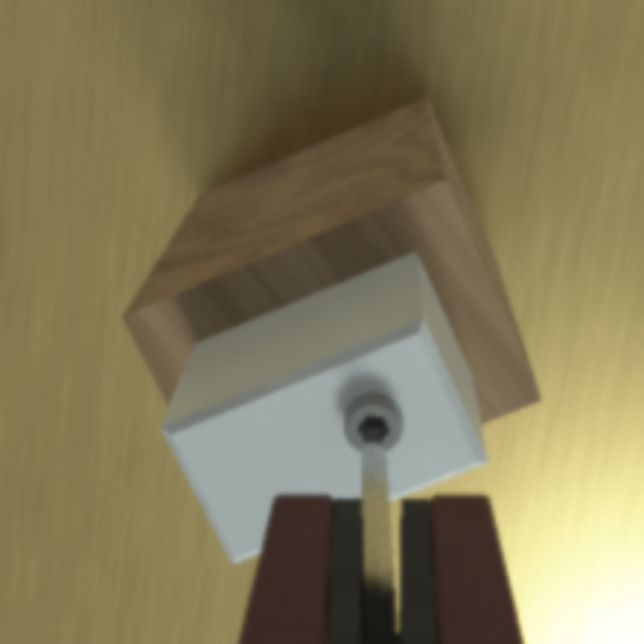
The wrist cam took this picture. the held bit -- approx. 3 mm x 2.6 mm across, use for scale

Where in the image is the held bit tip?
[373, 455]
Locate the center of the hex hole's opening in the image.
[373, 429]
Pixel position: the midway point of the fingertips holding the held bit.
[381, 573]
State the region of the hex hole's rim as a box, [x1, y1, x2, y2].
[357, 415, 389, 443]
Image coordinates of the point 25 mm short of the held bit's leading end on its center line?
[379, 598]
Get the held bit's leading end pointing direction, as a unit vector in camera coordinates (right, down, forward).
[-0.03, -0.28, 0.96]
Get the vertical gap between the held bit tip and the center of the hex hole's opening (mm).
4.9 mm
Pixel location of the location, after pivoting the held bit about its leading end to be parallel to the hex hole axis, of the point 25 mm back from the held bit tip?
[371, 591]
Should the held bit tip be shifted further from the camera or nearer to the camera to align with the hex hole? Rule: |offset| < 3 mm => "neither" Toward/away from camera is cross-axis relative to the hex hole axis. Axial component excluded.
neither
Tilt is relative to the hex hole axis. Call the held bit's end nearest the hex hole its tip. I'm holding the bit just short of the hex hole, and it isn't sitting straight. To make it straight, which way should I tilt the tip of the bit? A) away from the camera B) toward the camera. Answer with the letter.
A
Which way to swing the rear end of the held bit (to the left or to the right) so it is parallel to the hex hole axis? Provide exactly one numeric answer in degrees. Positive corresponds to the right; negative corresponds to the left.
-2
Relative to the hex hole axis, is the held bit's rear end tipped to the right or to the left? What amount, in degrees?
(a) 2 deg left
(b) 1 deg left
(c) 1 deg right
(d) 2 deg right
d
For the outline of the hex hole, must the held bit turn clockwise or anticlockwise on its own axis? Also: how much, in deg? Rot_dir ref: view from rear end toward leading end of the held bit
Anticlockwise, 24 deg
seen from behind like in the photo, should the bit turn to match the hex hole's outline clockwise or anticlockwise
anticlockwise
